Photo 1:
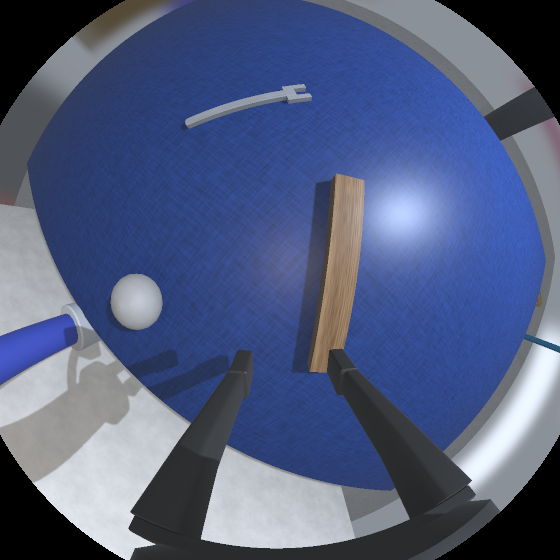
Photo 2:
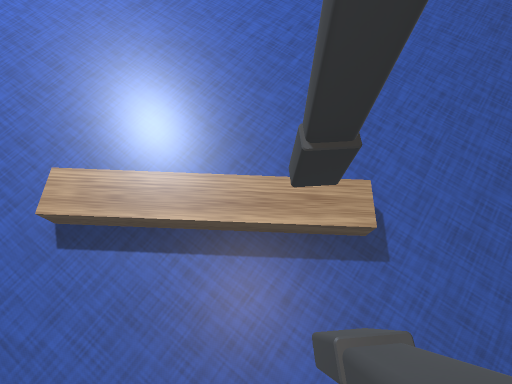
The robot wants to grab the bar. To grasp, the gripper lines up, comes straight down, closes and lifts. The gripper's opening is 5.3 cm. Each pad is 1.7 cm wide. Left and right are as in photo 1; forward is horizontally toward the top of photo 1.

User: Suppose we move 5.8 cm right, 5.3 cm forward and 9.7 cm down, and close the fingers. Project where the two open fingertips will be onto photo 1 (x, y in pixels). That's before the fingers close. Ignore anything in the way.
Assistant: (313, 275) and (356, 276)

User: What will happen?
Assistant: It's held firmly, and lifts cleanly.

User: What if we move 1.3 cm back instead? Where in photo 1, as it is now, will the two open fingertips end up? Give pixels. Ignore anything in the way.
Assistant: (253, 378) and (326, 376)

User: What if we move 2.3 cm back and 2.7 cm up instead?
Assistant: (250, 412) and (333, 409)
